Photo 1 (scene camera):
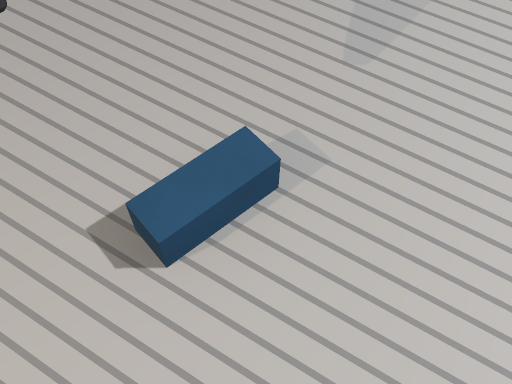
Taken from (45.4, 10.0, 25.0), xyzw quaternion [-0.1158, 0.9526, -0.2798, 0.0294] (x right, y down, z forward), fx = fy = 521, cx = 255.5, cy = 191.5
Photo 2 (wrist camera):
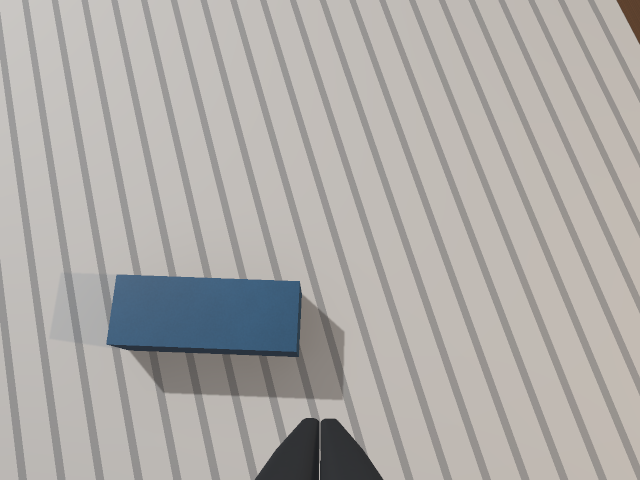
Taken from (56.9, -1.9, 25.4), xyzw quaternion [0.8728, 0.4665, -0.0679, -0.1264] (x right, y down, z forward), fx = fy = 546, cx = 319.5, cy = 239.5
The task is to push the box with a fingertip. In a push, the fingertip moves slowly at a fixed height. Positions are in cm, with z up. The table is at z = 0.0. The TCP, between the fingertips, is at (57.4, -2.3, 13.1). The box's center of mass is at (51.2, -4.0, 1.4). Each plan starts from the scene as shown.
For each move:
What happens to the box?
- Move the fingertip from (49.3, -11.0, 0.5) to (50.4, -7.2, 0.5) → It slides along with almost no turn.
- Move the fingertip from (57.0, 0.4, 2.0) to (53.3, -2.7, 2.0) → It slides along with almost no turn.
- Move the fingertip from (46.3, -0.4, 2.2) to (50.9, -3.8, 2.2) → It slides along with almost no turn.
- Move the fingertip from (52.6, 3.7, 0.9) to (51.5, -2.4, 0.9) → It slides, and turns clockwise by about 15° (seen from above).
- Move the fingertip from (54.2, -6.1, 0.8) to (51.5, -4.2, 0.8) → It slides along with almost no turn.
